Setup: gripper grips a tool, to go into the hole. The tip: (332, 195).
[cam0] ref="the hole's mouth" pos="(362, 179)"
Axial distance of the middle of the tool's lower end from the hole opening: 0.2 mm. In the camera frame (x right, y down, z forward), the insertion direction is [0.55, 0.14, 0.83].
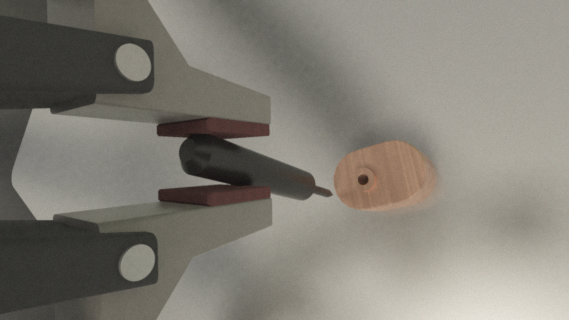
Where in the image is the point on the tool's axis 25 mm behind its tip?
(292, 182)
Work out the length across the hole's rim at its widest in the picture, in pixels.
11
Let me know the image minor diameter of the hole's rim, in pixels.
11
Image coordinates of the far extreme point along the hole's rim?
(357, 178)
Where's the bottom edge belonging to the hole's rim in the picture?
(361, 184)
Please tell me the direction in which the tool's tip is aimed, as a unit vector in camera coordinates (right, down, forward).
[0.54, 0.20, 0.82]
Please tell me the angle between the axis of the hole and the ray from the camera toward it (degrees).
21
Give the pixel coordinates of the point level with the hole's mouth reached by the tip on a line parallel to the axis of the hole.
(332, 195)
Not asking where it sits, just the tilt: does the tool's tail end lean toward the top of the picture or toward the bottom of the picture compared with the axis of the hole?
Up
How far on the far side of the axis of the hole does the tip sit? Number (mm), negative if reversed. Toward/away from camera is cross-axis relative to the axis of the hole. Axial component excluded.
+8.8
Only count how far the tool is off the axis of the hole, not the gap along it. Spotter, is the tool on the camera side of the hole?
No
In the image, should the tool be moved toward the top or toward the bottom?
Top
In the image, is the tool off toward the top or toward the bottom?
Bottom
